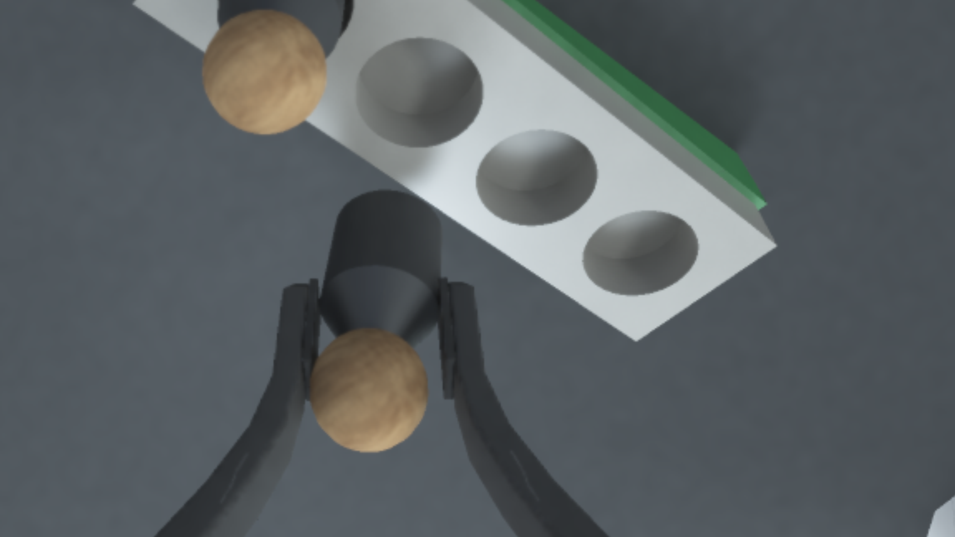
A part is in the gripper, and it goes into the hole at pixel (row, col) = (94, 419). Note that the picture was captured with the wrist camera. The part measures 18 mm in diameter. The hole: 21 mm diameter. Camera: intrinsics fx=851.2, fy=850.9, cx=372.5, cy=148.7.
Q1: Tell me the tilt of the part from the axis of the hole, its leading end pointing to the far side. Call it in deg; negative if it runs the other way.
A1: 0
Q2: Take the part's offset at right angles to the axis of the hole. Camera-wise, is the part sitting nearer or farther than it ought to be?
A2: farther
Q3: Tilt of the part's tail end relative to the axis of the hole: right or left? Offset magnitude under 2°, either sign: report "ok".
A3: left
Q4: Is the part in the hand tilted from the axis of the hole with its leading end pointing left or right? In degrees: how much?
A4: right, 4°
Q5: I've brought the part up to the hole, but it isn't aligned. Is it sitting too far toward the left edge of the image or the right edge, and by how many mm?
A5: The left edge, 4.8 mm
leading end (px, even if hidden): (388, 230)
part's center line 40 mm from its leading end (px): (363, 431)
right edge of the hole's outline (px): (483, 95)
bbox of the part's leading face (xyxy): [338, 190, 439, 268]
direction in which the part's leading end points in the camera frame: [0.10, -0.57, 0.82]
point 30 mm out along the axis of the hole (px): (421, 210)
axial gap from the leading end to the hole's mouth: 10.1 mm
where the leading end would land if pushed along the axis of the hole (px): (389, 193)
